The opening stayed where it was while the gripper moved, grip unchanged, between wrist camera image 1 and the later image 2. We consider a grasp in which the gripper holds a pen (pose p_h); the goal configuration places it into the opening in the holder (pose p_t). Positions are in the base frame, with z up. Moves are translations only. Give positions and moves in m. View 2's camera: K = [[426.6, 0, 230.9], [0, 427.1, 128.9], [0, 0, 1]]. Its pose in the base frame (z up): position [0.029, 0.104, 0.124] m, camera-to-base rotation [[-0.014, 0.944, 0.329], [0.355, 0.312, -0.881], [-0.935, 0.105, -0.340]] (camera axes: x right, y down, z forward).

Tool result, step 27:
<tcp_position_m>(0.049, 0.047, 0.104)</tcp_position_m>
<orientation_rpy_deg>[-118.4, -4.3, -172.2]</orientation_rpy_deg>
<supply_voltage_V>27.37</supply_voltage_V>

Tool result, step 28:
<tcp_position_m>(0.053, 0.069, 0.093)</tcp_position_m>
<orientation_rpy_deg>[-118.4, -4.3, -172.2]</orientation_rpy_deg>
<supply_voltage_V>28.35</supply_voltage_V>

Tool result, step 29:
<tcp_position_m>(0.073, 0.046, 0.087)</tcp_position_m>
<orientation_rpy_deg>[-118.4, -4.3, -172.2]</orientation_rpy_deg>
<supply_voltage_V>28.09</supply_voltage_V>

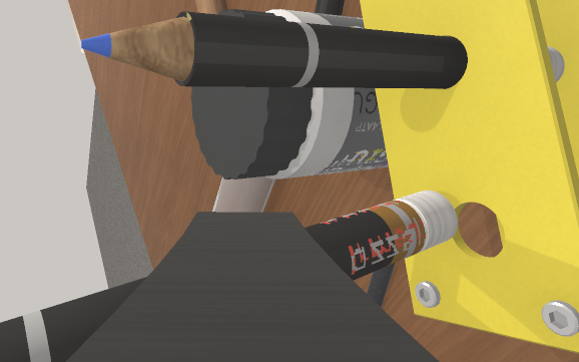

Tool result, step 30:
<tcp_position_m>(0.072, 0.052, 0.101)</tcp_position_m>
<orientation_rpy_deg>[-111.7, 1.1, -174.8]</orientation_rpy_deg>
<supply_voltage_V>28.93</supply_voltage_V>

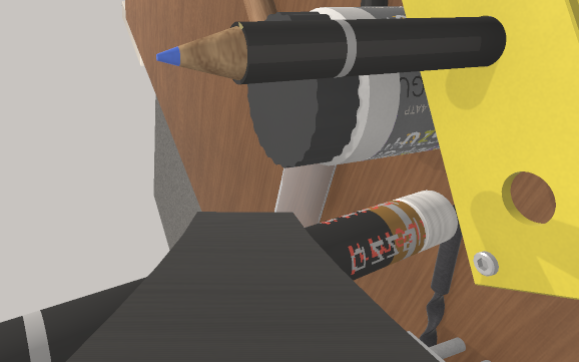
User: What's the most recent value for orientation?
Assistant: [-111.7, 1.1, -174.8]
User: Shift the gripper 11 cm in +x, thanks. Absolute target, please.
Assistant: (0.182, 0.052, 0.101)
